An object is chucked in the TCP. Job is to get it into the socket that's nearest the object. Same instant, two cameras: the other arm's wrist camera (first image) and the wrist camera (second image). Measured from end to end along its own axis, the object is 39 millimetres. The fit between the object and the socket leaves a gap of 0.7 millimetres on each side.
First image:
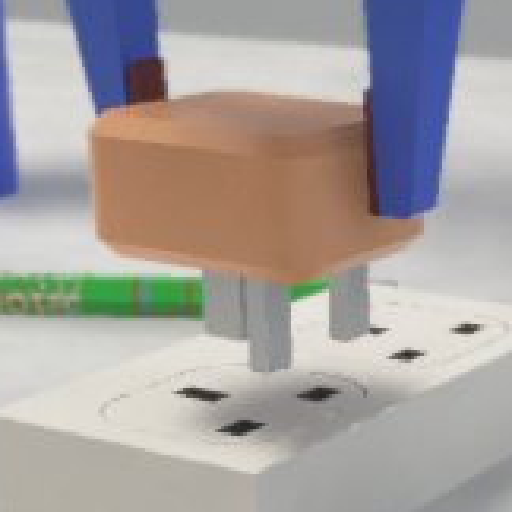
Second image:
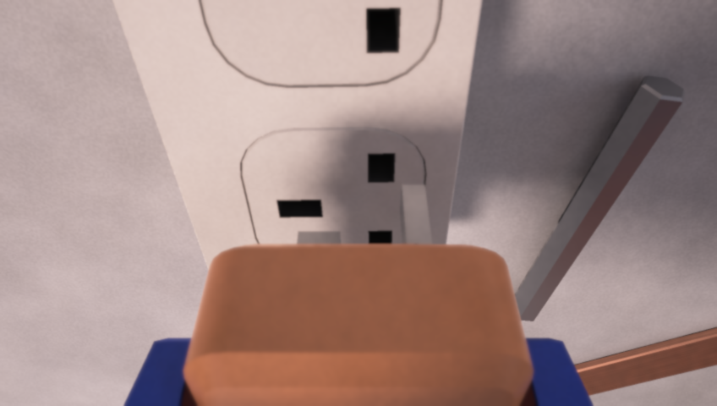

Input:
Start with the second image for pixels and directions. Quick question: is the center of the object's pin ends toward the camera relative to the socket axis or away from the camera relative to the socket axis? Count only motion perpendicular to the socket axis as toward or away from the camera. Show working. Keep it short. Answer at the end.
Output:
The second image: leading end at (358,236), socket at (335,208)
The first image: leading end at (266,344), socket at (236,401)
Let g be the gap along the axis, d the offset away from the second image's camera, and s the offset to the right in the second image
s ≈ 4.8 mm
In the second image it looks 5.2 mm out along the axis: 0.71 g + 0.7 d - 0.02 s = 5.2
In the first image it looks 9.4 mm out along the axis: 0.95 g - 0.23 d - 0.2 s = 9.4
Solving: g = 10.2 mm, d = -2.8 mm
Answer: Toward
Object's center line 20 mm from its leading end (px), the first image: (261,226)
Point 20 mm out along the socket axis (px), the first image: (230,286)
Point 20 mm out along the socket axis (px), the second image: (332,285)
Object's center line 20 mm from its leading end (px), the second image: (358,326)
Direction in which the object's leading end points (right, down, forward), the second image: [0.00, -0.71, 0.71]
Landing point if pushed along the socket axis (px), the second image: (358,199)
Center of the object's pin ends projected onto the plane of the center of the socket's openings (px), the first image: (268,401)
